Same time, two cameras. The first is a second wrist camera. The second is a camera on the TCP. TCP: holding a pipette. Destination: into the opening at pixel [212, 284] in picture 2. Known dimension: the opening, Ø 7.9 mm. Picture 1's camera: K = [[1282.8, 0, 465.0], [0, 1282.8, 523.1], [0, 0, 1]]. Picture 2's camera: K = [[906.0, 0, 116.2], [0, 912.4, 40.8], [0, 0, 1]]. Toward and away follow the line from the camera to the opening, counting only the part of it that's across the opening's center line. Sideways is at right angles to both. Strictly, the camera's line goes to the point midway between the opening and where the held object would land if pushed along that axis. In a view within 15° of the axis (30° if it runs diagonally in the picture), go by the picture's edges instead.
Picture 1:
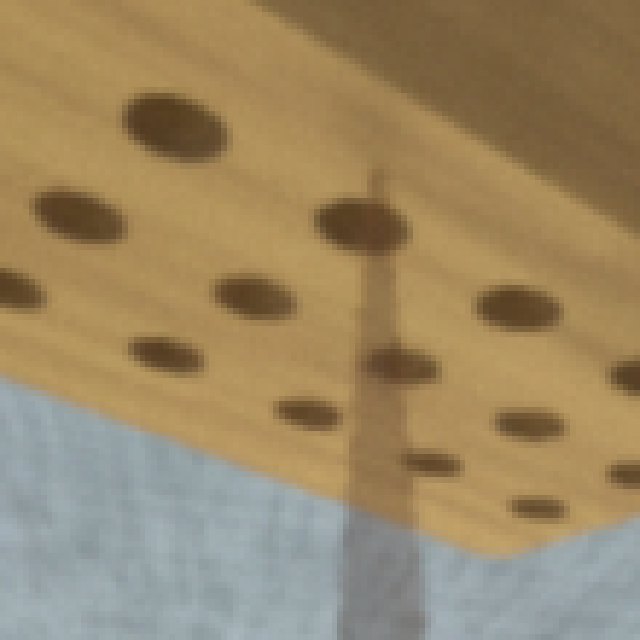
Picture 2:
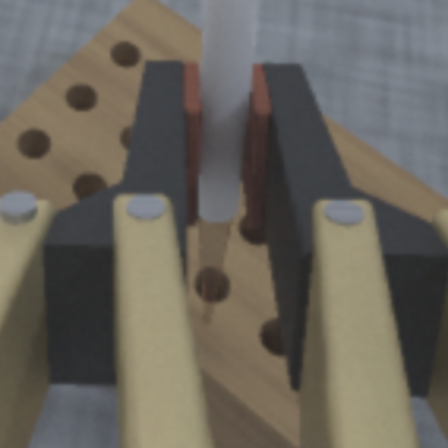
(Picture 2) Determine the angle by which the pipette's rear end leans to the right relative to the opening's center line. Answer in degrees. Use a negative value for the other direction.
-12
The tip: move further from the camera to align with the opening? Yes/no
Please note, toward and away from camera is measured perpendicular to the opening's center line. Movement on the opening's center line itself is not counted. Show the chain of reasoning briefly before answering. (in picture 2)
Picture 2: tip at (207, 322), opening at (212, 284)
Picture 1: tip at (377, 172), opening at (363, 227)
Let g be the gap along the axis, d the offset away from picture 2's camera, and s the offset to the right in picture 2
s ≈ 2.4 mm
In picture 2 it looks -7.0 mm out along the axis: 0.41 g + 0.91 d - 0.01 s = -7.0
In picture 1 it looks -4.1 mm out along the axis: 0.84 g + 0.51 d - 0.19 s = -4.1
Solving: g = 0.4 mm, d = -7.9 mm
Final answer: Yes
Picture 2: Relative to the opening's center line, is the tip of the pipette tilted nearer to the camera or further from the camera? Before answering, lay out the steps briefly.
Tip at (207, 322)
50 mm back along its center line: (219, 159)
If it were straight, that would be at (261, 215)
The difference has a component of 35.8 px further from the camera
At about 5.3 px/mm, that's 35.8 / 5.3 = 6.8 mm
Its rear end leans asin(6.8 / 50) = 8° that way, so its tip points nearer to the camera
Final answer: Nearer
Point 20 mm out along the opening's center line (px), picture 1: (329, 454)
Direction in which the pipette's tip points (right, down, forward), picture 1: [-0.02, -0.99, 0.14]
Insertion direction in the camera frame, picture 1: [0.10, -0.93, 0.35]
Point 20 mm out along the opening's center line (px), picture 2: (230, 246)
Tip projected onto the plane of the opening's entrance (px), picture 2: (207, 322)
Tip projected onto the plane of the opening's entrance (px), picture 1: (377, 168)
